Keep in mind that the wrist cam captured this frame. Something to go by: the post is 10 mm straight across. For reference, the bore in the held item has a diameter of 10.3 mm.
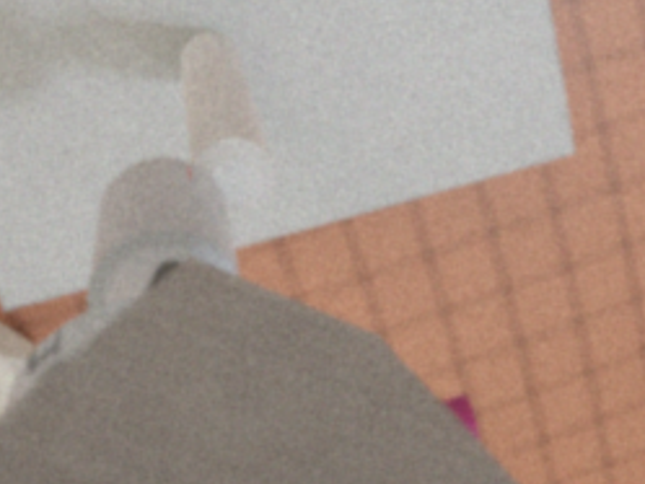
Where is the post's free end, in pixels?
(234,183)
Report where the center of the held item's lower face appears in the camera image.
(163,217)
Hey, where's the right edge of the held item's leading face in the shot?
(228,211)
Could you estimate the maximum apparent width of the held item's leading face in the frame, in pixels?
131
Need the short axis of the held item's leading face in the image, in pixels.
120
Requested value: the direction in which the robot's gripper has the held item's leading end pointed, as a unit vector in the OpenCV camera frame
[-0.06, -0.37, 0.93]
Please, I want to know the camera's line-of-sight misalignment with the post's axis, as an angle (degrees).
21
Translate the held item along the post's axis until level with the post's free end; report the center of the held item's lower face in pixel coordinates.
(163,212)
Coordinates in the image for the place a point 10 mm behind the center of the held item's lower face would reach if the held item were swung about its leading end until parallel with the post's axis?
(163,252)
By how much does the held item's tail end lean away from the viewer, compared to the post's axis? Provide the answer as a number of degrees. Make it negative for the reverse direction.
0
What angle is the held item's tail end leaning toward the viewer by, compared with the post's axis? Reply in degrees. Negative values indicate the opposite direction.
0
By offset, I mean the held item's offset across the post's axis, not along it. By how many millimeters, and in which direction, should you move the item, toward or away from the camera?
3 mm toward the camera
